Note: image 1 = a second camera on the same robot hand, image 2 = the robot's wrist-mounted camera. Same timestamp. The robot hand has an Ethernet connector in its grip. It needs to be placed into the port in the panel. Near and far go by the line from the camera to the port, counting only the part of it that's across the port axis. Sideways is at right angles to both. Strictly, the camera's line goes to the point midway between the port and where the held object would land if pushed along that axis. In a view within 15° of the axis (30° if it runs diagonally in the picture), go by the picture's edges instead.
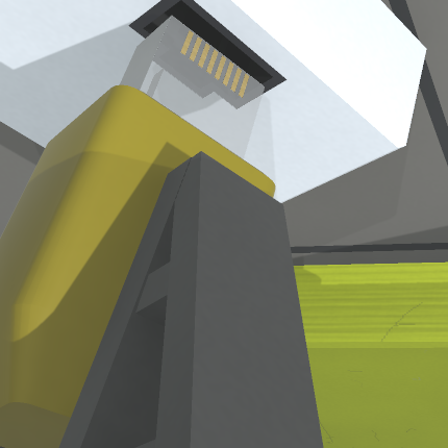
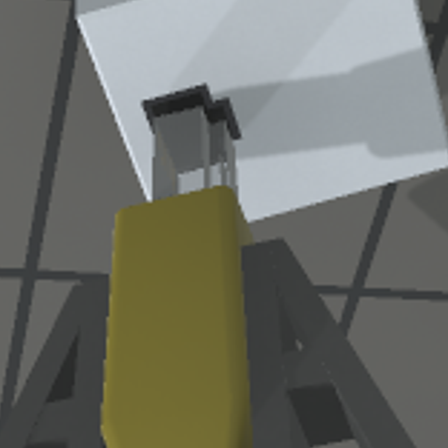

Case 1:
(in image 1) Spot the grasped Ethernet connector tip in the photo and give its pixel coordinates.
x=203, y=65
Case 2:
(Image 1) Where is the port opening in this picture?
x=210, y=53
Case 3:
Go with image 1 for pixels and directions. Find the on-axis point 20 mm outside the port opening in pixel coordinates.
x=150, y=191
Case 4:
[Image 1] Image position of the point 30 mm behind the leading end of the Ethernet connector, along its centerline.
x=120, y=288
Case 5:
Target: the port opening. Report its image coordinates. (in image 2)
x=187, y=131
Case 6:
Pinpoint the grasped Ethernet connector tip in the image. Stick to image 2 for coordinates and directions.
x=190, y=142
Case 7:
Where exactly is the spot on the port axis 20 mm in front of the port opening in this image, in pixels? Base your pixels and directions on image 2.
x=203, y=263
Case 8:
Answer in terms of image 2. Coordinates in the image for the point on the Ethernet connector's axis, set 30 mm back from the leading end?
x=194, y=370
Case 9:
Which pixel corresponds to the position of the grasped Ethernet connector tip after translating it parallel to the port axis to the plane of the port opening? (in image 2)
x=189, y=131
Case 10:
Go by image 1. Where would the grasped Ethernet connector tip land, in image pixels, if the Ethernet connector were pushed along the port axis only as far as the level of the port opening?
x=208, y=53
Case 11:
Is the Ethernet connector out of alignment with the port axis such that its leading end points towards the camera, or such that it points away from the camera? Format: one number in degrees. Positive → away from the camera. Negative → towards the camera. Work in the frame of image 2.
0
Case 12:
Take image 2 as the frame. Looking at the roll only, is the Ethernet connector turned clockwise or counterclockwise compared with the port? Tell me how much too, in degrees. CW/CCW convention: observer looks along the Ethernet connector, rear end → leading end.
Counterclockwise, 2°
